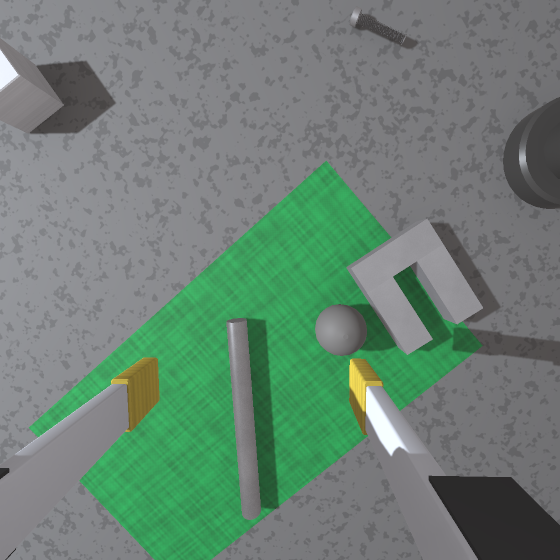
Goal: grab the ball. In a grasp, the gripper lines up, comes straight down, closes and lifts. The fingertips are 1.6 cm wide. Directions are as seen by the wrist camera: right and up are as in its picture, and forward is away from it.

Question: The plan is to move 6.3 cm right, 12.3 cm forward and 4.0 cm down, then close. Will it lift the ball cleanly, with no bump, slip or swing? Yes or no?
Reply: No

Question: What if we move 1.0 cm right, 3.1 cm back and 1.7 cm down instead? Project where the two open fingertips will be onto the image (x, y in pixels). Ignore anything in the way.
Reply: (148, 471) and (409, 476)

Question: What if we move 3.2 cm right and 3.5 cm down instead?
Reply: (234, 462) and (426, 466)

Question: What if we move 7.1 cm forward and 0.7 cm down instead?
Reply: (204, 352) and (322, 353)

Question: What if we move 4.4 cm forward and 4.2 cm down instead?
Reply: (192, 425) and (329, 426)

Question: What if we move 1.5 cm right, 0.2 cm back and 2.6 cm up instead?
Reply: (193, 316) and (387, 317)

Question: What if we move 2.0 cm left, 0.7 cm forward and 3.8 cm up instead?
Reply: (120, 287) and (298, 287)

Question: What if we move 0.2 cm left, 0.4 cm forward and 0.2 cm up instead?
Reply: (158, 371) and (342, 373)

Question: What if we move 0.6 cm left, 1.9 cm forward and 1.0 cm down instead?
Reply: (164, 385) and (327, 387)
